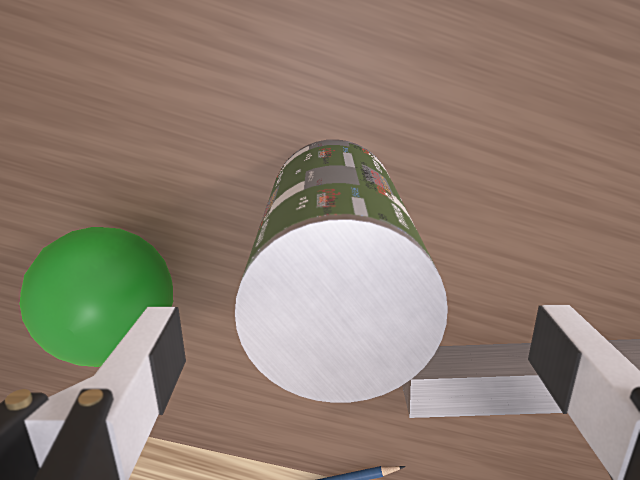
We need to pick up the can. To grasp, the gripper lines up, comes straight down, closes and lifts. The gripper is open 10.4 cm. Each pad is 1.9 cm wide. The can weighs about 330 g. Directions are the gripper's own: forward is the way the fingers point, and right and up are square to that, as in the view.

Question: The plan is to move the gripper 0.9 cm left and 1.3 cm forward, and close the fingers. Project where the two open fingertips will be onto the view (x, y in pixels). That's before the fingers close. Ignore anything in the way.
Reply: [164, 309] and [486, 308]

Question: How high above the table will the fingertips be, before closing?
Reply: 11.6 cm

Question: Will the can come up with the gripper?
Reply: Yes.
